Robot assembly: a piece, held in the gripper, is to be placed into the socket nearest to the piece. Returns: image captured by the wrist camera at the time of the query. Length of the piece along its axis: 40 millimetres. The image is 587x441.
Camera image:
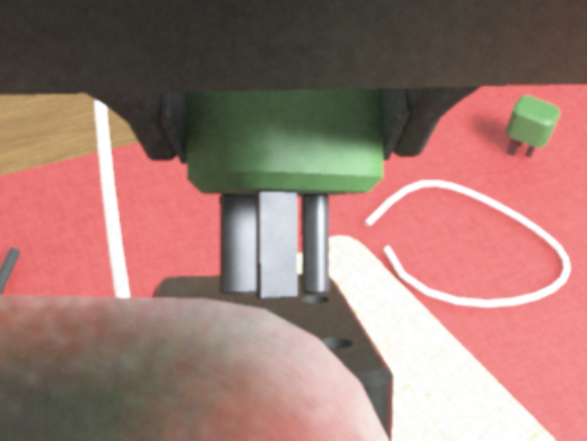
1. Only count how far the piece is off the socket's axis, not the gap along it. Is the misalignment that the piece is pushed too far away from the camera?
Yes
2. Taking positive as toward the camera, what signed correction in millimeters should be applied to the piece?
+5 mm
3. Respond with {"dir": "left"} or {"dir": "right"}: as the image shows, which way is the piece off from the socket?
{"dir": "left"}
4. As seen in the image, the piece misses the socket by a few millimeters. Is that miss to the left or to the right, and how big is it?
To the left, 2 mm
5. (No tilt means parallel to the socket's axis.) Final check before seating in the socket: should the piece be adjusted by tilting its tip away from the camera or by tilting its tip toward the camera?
It should be adjusted by tilting its tip 11° away from the camera.
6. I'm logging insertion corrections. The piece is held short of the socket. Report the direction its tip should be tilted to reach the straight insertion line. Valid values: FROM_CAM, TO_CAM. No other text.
FROM_CAM
